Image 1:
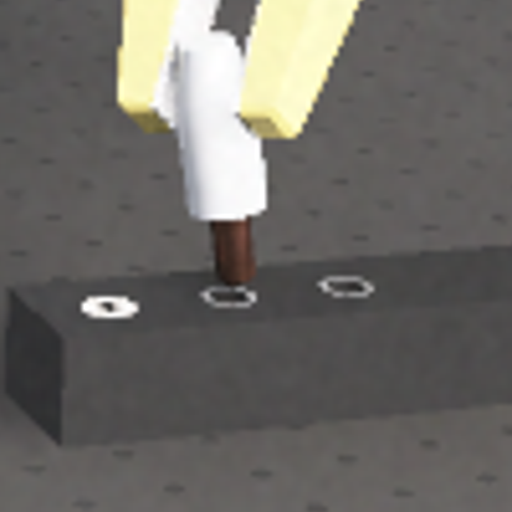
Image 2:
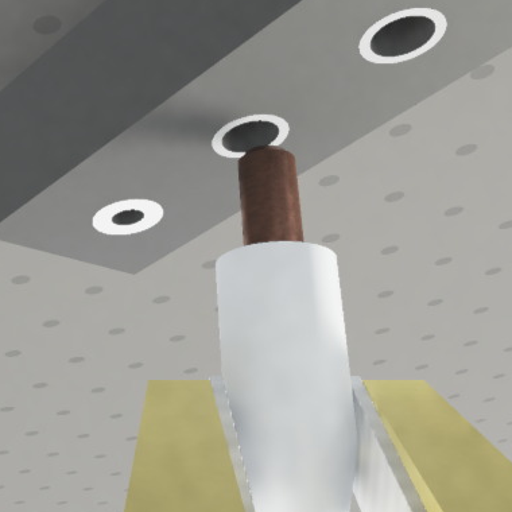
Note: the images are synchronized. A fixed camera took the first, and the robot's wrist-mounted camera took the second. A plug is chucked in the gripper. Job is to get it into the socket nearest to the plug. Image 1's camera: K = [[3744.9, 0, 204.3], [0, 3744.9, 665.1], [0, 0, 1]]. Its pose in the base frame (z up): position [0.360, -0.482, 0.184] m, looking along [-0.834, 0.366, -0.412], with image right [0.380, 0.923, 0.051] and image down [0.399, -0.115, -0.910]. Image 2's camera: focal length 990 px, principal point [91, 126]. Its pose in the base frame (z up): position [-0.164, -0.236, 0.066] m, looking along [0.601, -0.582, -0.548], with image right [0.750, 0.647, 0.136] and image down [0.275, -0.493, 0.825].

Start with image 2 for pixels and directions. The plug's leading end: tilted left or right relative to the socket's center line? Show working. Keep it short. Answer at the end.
Leading end at [265, 153]
30 mm back along its center line: [294, 481]
If it were straight, that would be at [353, 469]
The difference has a component of 60.1 px left
At about 12.46 px/mm, that's 60.1 / 12.46 = 4.8 mm
Its tail end leans asin(4.8 / 30) = 9° that way, so its leading end points right
So: Right
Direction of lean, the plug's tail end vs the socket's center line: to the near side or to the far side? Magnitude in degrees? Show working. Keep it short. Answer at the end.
If it were straight, the plug would be seen about 60° from end-on
It's seen about 65° from end-on
Its tail end leans 65 - 60 = 5° to the far side, so its leading end points to the near side
So: Far side, 5°
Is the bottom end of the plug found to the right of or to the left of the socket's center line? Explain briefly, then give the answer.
Leading end at [265, 153], socket at [250, 136]
Gap along the axis ≈ 2.4 mm
Pushed straight in, it lands at [260, 133]
Its miss has a component of 10.3 px right
Scale that way ≈ 10.35 px/mm
Offset = 10.3 / 10.35 = 1.0 mm
So: Right
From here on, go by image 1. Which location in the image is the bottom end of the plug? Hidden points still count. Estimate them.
[237, 281]
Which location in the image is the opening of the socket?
[229, 296]
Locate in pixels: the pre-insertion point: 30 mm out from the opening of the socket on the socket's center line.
[241, 86]
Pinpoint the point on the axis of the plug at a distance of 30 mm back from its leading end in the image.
[211, 74]
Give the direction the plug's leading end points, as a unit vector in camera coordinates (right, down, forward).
[0.12, 0.89, 0.44]
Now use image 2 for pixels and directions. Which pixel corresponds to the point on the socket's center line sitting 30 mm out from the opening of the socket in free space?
[333, 443]
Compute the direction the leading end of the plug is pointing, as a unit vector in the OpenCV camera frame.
[0.00, -0.89, 0.46]
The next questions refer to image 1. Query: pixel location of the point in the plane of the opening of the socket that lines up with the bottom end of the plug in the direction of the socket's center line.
[236, 297]
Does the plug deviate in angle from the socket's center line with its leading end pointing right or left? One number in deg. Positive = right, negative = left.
10
